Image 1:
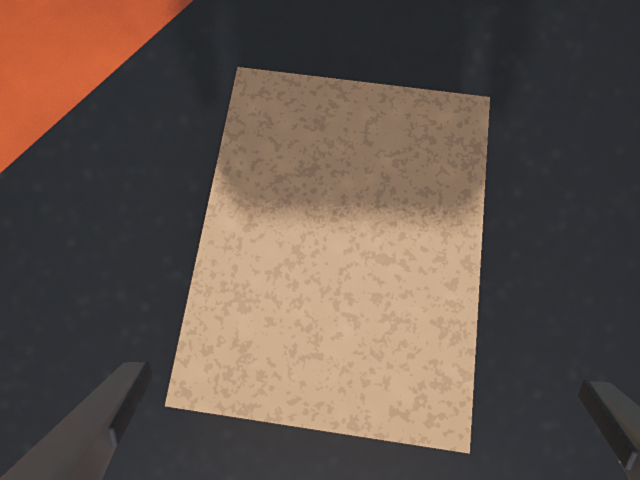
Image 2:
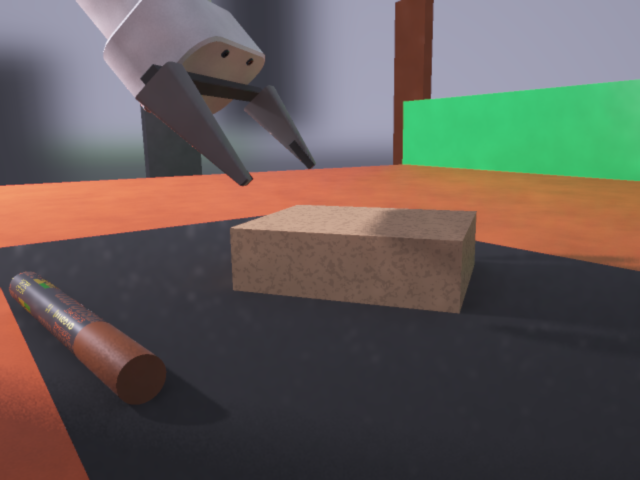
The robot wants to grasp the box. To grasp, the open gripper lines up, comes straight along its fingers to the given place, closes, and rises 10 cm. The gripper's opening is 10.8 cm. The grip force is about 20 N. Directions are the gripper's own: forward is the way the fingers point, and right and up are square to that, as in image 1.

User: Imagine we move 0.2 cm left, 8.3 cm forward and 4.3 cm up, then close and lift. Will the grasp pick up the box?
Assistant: Yes.
